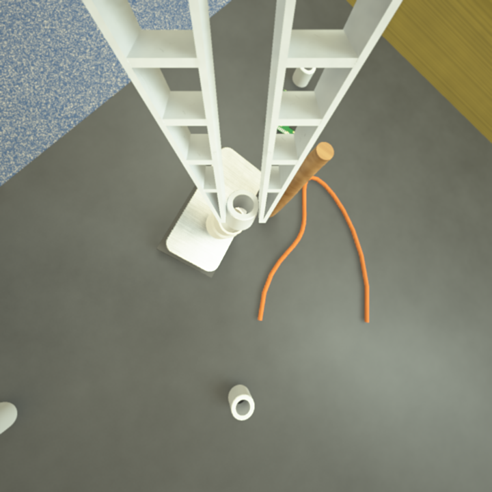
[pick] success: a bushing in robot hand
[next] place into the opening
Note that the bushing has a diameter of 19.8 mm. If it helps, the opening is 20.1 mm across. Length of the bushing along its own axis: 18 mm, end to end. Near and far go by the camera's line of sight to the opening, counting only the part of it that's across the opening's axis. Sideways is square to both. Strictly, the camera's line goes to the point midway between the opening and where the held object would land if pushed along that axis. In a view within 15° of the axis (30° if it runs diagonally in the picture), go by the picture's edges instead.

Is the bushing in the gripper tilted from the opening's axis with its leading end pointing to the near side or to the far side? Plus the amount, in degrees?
8° to the far side
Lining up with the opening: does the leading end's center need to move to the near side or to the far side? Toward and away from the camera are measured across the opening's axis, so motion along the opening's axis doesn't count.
Far side
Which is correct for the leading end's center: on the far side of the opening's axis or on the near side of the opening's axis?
Near side
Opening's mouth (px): (232, 220)
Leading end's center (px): (239, 216)
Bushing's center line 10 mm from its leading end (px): (241, 210)
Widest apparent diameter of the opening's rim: 26 px
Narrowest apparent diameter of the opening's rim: 23 px
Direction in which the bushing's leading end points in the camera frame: [-0.15, 0.25, 0.96]
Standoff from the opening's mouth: 27.9 mm
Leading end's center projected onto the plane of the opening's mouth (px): (225, 221)
